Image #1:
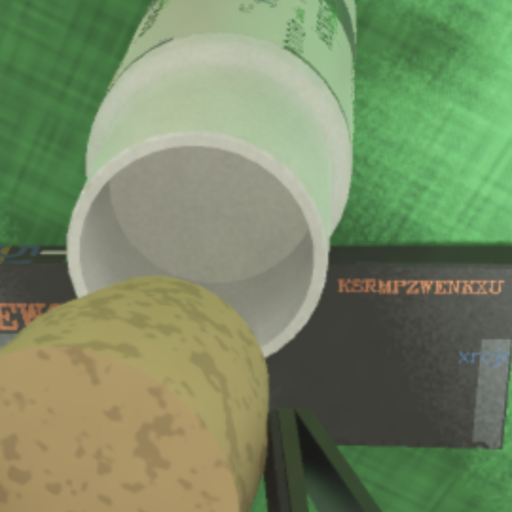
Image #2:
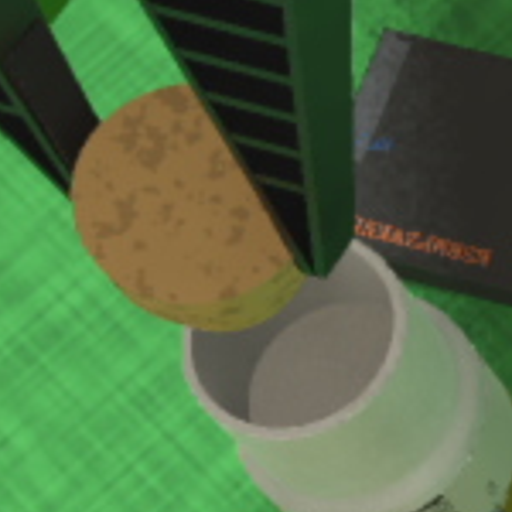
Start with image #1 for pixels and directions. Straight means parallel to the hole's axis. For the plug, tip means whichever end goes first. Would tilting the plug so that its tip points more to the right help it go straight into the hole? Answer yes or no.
no
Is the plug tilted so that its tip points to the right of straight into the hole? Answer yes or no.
yes
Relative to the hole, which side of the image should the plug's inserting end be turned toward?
Left
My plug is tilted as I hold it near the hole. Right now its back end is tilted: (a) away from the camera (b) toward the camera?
a
